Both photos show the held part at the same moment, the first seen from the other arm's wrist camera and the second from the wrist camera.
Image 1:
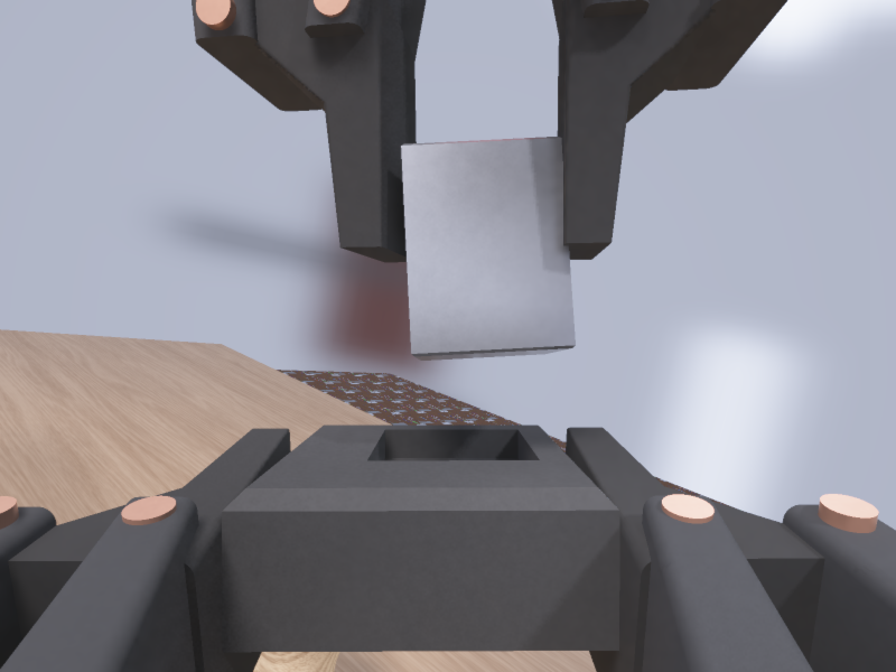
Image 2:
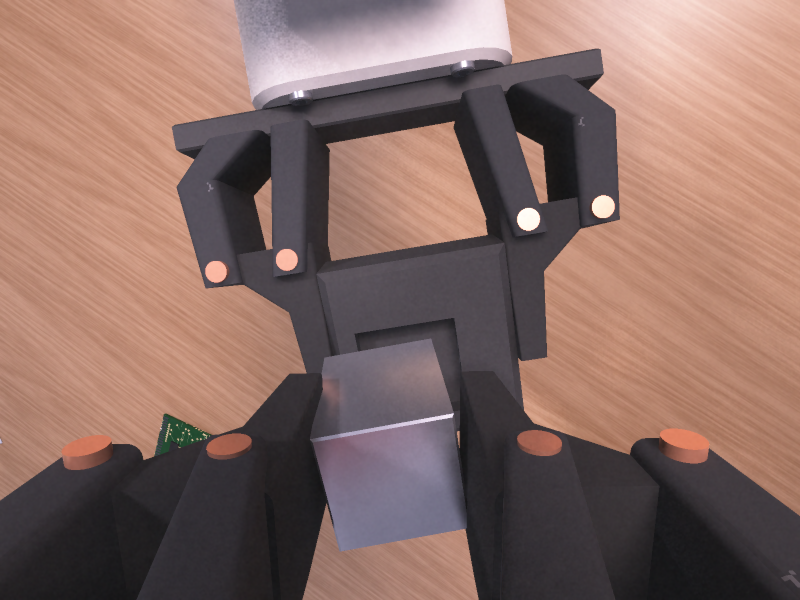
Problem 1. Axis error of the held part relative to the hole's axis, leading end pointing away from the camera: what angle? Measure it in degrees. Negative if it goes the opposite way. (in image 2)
-4
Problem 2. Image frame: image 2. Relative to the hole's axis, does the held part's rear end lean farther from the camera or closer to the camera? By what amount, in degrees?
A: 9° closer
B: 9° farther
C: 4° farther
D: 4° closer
C
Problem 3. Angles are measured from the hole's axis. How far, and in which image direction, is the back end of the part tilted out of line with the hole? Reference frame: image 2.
4° to the right
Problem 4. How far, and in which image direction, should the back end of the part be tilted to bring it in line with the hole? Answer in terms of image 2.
4° to the left
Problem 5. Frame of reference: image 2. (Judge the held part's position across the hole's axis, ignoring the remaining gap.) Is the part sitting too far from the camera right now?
No
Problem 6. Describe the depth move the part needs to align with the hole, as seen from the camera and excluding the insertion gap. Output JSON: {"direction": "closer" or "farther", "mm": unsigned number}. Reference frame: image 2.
{"direction": "farther", "mm": 0.7}
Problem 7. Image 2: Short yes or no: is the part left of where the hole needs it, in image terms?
Yes
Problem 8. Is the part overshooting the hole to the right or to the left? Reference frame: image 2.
left
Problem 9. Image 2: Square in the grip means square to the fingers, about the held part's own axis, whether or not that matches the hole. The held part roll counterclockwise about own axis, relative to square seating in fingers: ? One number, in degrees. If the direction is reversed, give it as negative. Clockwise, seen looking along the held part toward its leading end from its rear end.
9
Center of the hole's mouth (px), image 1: [452, 442]
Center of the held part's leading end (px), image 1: [487, 355]
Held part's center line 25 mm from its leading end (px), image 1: [477, 180]
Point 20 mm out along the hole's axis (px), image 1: [452, 303]
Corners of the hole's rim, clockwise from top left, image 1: [385, 429], [517, 429], [539, 460], [366, 460]
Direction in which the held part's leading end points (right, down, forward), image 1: [0.05, 1.00, -0.07]
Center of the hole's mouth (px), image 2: [412, 372]
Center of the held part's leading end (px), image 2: [387, 394]
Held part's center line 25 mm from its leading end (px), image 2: [393, 478]
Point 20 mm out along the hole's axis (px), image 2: [414, 415]
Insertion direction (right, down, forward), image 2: [0.00, -0.25, 0.97]
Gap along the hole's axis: 12.6 mm
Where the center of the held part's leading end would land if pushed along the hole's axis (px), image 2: [388, 369]
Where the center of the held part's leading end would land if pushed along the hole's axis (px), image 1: [487, 445]
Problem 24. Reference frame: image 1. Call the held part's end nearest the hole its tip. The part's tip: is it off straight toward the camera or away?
Toward, by 5°.
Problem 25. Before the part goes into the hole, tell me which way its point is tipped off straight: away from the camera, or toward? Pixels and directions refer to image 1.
Toward
